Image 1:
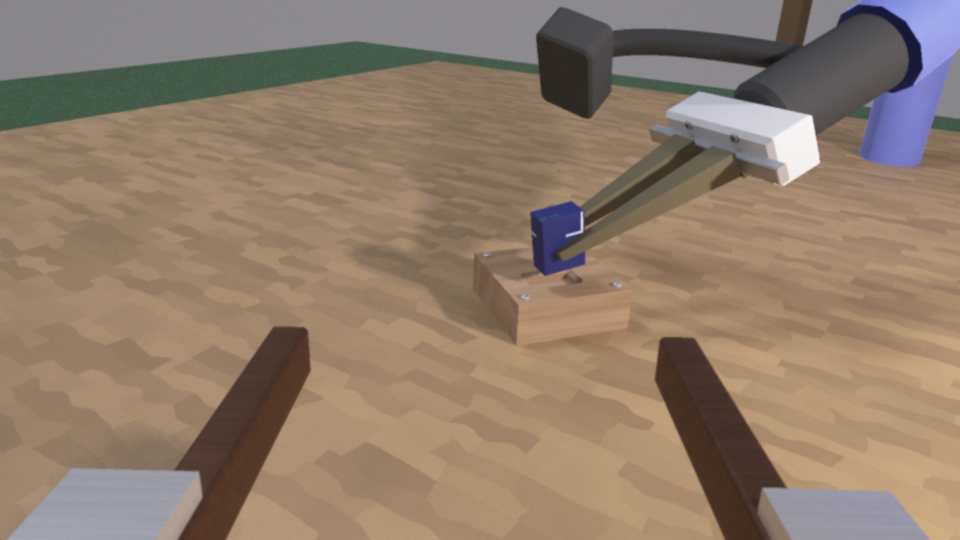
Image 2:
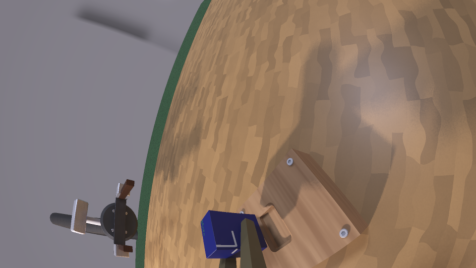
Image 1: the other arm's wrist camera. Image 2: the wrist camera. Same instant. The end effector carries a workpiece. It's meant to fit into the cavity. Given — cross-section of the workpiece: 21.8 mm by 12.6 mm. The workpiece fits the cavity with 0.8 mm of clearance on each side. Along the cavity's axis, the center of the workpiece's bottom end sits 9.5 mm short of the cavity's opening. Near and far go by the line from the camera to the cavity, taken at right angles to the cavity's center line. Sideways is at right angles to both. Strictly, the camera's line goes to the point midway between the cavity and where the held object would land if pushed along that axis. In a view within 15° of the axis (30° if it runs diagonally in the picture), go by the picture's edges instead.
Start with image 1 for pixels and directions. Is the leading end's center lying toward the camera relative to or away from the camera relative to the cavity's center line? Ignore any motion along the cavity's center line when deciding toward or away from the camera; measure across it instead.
toward

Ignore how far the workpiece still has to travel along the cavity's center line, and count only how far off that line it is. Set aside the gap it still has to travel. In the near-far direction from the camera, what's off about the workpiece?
It's too near the camera.

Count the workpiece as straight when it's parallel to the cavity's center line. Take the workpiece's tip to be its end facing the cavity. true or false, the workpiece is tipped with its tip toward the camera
false

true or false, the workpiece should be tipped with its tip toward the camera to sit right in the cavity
true

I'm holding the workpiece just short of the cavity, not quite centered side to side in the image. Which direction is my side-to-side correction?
Leftward.

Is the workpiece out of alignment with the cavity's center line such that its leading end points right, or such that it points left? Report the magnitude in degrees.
right, 6.4°
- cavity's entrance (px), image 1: [551, 277]
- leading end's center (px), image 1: [559, 264]
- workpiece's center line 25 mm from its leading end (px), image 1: [557, 217]
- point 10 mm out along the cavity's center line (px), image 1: [553, 259]
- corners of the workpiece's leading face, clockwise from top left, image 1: [533, 264], [573, 253], [586, 264], [544, 276]
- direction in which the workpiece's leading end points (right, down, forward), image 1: [0.10, 0.86, 0.50]
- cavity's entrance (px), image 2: [272, 227]
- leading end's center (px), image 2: [254, 235]
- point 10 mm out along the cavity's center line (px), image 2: [260, 229]
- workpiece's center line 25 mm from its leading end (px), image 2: [213, 234]
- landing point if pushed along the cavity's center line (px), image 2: [266, 233]
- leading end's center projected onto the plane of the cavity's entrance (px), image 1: [557, 282]
